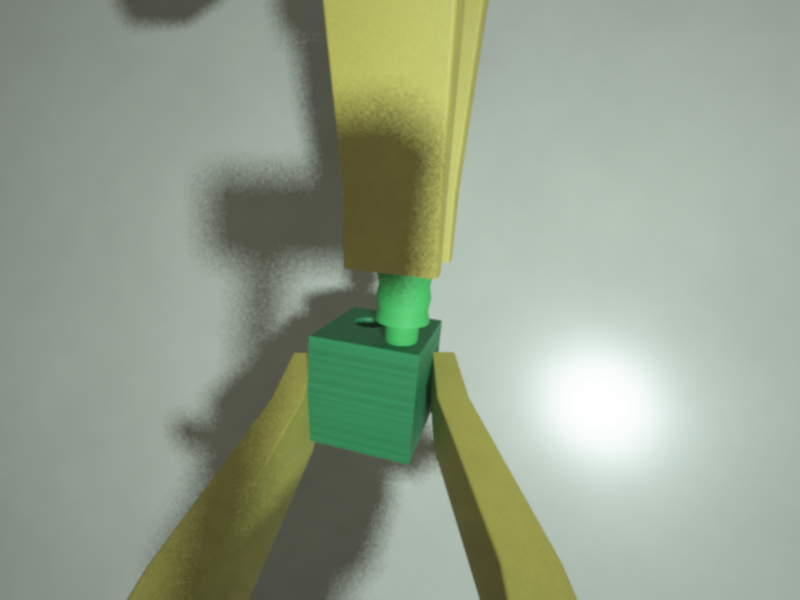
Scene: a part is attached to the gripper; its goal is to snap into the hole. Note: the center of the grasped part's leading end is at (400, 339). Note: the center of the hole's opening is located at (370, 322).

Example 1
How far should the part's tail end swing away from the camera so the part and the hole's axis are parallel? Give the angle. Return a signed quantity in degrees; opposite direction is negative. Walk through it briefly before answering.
If it were straight, the part would be seen about 70° from end-on
It's seen about 68° from end-on
Its tail end leans 70 - 68 = 2° towards the camera, so its tip points away from the camera
Final answer: +2
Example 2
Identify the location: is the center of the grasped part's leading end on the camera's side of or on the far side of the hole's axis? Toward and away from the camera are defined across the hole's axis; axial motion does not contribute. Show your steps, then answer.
Tip at (400, 339), hole at (370, 322)
Gap along the axis ≈ 0.3 mm
Pushed straight in, it lands at (400, 340)
Its miss has a component of 16.3 px towards the camera
Scale that way ≈ 1.09 px/mm
Offset = 16.3 / 1.09 = 15.0 mm
Final answer: camera's side
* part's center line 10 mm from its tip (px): (403, 307)
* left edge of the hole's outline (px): (354, 321)
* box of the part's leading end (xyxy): [385, 333, 416, 346]
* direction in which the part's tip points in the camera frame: [-0.06, 0.96, 0.28]
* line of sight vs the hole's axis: 72 degrees
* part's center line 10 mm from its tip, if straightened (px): (403, 306)
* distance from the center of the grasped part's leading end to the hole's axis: 17.9 mm
